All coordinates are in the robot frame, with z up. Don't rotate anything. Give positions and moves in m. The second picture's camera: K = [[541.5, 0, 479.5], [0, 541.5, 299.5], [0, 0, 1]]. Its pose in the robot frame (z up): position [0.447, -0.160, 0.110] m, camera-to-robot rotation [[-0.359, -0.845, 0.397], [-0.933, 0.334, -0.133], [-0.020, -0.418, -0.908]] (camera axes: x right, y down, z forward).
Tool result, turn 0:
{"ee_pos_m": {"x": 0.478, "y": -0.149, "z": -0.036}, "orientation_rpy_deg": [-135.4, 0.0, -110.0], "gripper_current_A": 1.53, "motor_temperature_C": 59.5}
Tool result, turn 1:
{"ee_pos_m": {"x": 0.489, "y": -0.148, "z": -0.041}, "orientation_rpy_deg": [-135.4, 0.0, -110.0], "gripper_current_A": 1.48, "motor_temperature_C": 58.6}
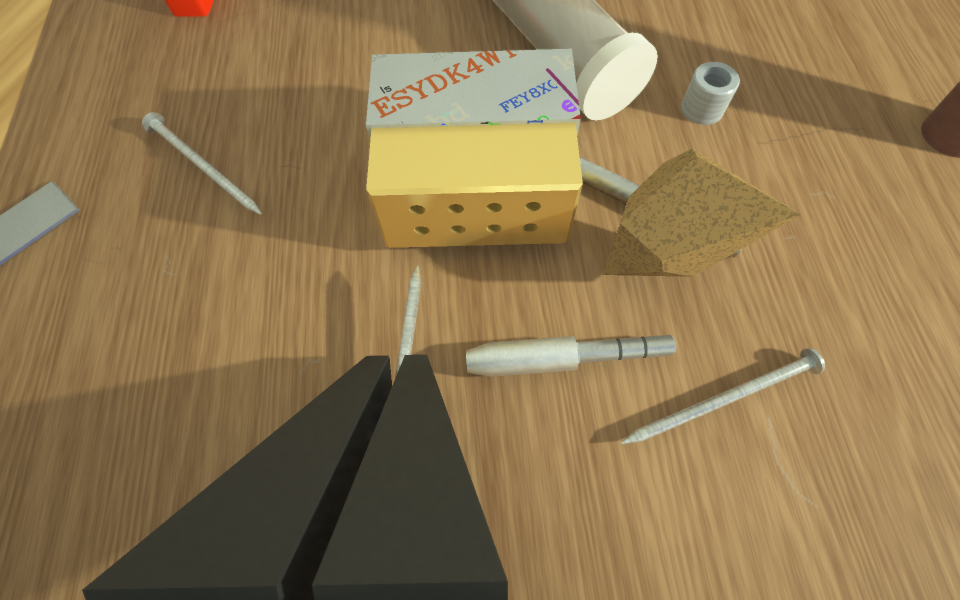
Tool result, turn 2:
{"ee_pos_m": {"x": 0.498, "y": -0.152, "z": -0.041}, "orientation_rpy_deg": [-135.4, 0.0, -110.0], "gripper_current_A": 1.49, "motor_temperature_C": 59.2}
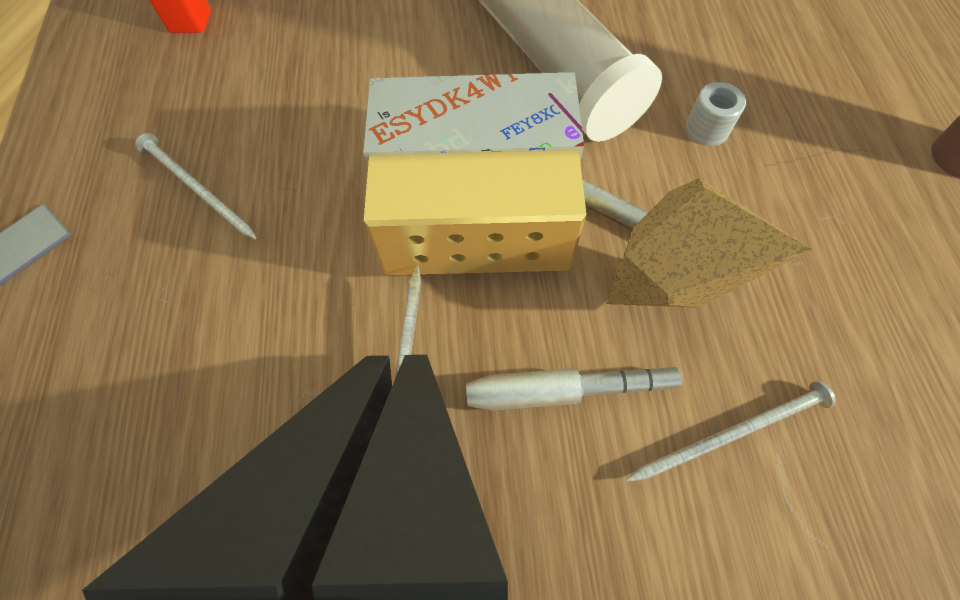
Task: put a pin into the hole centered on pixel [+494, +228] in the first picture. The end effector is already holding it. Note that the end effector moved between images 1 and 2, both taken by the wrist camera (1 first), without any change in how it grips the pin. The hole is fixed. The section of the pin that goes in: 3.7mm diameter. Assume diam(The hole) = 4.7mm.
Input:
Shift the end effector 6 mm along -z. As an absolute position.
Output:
{"x": 0.498, "y": -0.152, "z": -0.047}
